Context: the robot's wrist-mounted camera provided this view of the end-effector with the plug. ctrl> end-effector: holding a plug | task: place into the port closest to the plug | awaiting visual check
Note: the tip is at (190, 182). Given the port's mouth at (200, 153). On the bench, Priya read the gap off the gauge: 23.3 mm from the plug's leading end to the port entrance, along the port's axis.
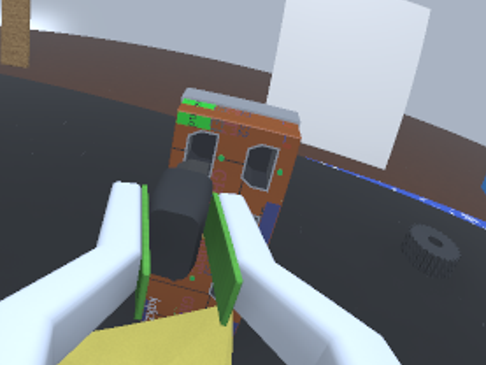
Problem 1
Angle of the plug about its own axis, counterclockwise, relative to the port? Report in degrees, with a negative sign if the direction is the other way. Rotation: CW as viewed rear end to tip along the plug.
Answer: 0

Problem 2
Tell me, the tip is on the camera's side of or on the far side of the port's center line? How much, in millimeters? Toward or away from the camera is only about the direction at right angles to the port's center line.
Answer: camera's side, 0.1 mm

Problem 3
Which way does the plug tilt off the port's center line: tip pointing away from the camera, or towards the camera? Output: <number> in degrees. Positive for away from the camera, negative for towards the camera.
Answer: 0

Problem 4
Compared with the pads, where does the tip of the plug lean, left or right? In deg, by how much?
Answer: right, 14°

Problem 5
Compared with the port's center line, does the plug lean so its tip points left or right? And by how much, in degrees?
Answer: left, 1°

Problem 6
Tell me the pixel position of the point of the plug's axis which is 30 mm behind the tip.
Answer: (171, 237)

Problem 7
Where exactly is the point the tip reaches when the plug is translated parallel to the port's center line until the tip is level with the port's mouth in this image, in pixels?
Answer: (200, 152)
